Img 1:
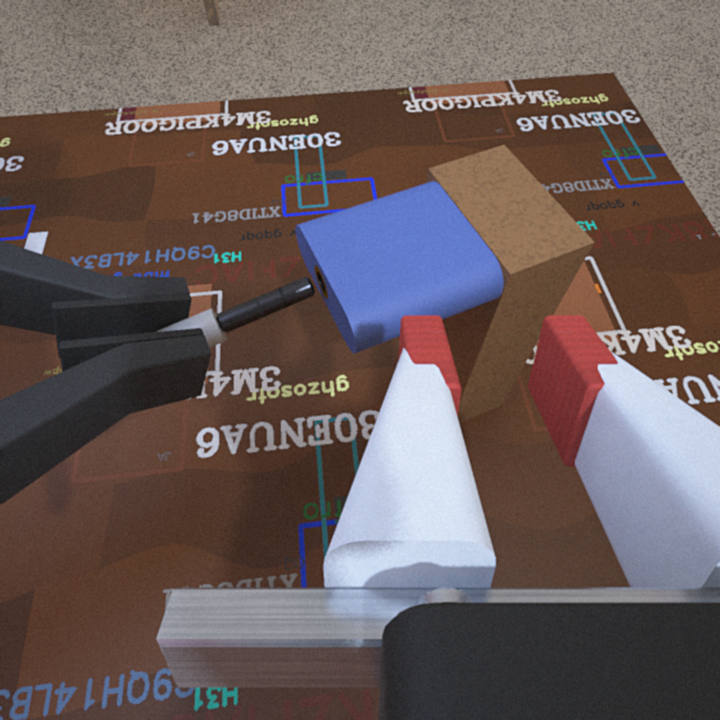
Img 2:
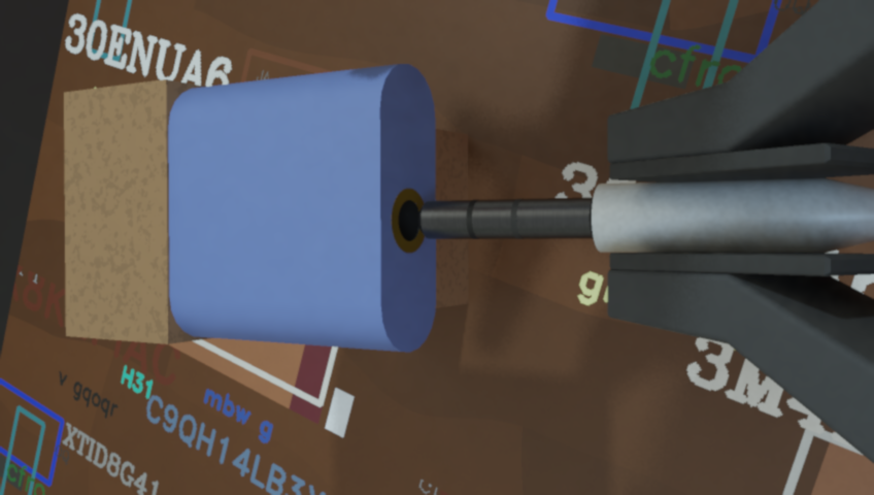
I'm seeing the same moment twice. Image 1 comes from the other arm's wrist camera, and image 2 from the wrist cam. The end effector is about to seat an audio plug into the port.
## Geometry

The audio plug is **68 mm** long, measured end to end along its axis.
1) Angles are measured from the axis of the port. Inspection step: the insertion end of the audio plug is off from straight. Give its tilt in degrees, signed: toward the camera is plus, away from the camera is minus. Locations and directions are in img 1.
4.6°
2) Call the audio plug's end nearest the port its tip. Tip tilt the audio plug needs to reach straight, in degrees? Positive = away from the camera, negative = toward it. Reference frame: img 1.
+4.6°
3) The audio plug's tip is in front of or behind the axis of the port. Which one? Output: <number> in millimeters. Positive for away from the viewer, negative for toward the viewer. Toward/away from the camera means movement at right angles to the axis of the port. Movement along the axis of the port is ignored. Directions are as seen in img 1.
0
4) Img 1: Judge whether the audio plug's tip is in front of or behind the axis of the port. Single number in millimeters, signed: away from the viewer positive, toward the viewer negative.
0
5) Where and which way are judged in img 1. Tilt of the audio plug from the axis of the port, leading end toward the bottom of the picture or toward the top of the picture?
Up
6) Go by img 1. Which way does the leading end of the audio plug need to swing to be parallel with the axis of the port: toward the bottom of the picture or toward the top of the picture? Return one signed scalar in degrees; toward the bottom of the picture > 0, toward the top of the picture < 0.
3.6
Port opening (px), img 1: (321, 282)
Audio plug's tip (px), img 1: (312, 285)
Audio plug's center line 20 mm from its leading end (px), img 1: (250, 311)
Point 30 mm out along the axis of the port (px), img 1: (226, 315)
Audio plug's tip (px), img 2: (424, 220)
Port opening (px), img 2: (409, 220)
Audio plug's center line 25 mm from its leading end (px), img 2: (569, 218)
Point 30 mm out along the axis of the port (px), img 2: (576, 218)
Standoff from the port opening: 3 mm
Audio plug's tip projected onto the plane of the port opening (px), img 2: (409, 220)
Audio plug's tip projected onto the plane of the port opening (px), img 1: (321, 281)
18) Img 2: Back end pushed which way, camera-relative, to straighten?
Toward the camera.
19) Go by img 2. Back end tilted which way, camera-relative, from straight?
Away from the camera.
